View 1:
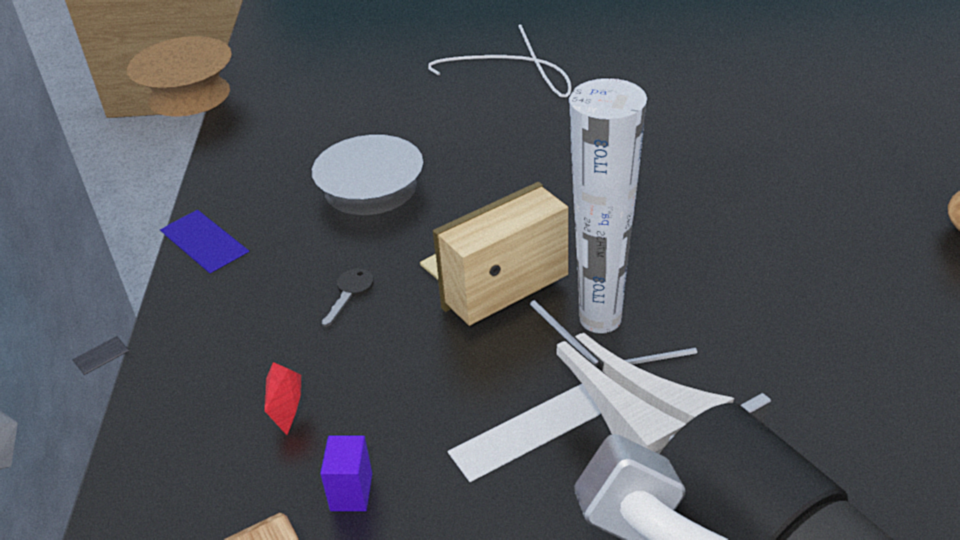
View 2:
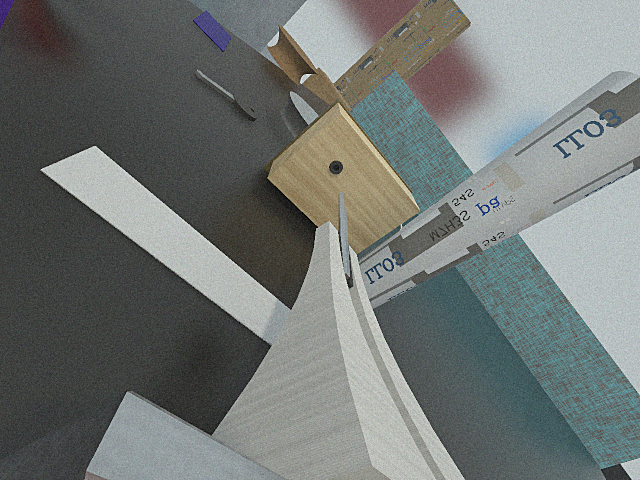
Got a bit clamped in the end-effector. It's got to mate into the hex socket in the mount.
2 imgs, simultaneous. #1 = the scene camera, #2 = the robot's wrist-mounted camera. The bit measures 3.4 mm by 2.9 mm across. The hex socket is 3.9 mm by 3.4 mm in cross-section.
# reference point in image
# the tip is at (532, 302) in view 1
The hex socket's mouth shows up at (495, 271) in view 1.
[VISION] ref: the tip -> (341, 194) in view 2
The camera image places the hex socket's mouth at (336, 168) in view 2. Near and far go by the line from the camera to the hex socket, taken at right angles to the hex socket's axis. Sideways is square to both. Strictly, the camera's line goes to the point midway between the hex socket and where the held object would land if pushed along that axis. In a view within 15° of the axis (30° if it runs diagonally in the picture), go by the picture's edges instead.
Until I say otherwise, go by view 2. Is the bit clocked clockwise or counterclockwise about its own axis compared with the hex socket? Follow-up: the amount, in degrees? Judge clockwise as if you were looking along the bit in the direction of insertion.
Hard to tell from this view: somewhere between 37° clockwise and 2° counterclockwise. A closer look or another angle would help.
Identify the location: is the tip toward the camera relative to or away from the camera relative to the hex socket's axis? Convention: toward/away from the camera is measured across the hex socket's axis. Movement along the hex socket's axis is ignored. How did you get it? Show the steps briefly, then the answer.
View 2: tip at (341, 194), hex socket at (336, 168)
View 1: tip at (532, 302), hex socket at (495, 271)
Let g be the gap along the axis, d the offset away from view 2's camera, and s the offset to the right in view 2
s ≈ 1.2 mm
In view 2 it looks 11.7 mm out along the axis: 0.37 g + 0.93 d - 0.01 s = 11.7
In view 1 it looks 26.4 mm out along the axis: 0.77 g + 0.58 d - 0.26 s = 26.4
Solving: g = 36.0 mm, d = -1.7 mm
=> toward
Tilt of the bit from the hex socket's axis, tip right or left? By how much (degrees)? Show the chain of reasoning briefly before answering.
Tip at (341, 194)
50 mm back along its center line: (344, 267)
If it were straight, that would be at (350, 264)
The difference has a component of 6.3 px left
At about 3.16 px/mm, that's 6.3 / 3.16 = 2.0 mm
Its rear end leans asin(2.0 / 50) = 2° that way, so its tip points right
=> right, 2°
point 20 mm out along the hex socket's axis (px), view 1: (516, 289)
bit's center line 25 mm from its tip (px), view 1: (561, 330)
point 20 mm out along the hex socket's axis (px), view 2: (337, 183)
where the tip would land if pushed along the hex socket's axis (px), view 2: (338, 165)
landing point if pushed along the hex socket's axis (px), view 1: (494, 269)
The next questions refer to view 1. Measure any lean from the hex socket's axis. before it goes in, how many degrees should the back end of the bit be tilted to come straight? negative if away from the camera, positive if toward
+2°
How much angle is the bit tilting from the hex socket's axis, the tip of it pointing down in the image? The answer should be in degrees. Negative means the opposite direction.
-2
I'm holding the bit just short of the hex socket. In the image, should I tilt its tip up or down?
Down
